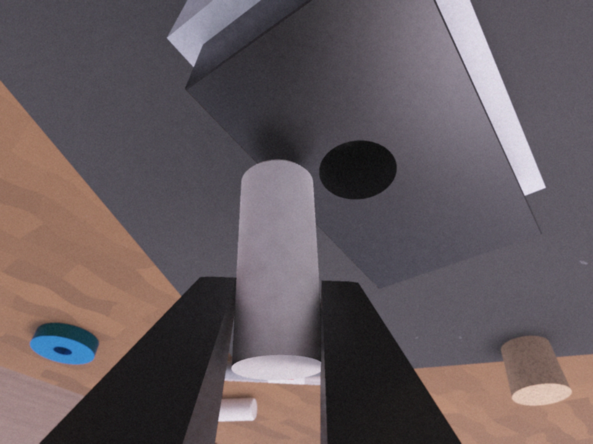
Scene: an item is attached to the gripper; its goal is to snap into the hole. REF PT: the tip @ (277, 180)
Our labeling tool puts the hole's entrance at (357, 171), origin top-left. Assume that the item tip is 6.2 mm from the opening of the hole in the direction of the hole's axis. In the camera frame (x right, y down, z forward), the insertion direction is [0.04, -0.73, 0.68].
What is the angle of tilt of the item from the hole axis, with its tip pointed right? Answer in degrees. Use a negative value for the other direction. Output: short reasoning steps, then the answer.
Tip at (277, 180)
30 mm back along its center line: (277, 304)
If it were straight, that would be at (265, 291)
The difference has a component of 10.0 px right
At about 5.37 px/mm, that's 10.0 / 5.37 = 1.9 mm
Its tail end leans asin(1.9 / 30) = 4° that way, so its tip points left
So: -4
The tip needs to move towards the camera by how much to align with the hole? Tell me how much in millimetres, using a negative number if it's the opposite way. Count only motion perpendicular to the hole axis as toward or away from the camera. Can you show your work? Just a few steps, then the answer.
Tip at (277, 180), hole at (357, 171)
Gap along the axis ≈ 6.2 mm
Pushed straight in, it lands at (279, 163)
Its miss has a component of 8.3 px closer to the camera
Scale that way ≈ 3.23 px/mm
Offset = 8.3 / 3.23 = 2.6 mm
So: -2.6
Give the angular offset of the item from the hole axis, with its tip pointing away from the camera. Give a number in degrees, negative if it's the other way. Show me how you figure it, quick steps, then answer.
If it were straight, the item would be seen about 42° from end-on
It's seen about 51° from end-on
Its tail end leans 51 - 42 = 9° farther from the camera, so its tip points closer to the camera
So: -9
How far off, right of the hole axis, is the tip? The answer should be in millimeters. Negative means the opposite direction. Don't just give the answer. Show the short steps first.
Tip at (277, 180), hole at (357, 171)
Gap along the axis ≈ 6.2 mm
Pushed straight in, it lands at (279, 163)
Its miss has a component of 78.5 px left
Scale that way ≈ 4.2 px/mm
Offset = 78.5 / 4.2 = 18.7 mm
So: -18.7
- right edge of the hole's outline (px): (396, 172)
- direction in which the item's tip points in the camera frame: [-0.03, -0.83, 0.55]
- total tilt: 10 degrees
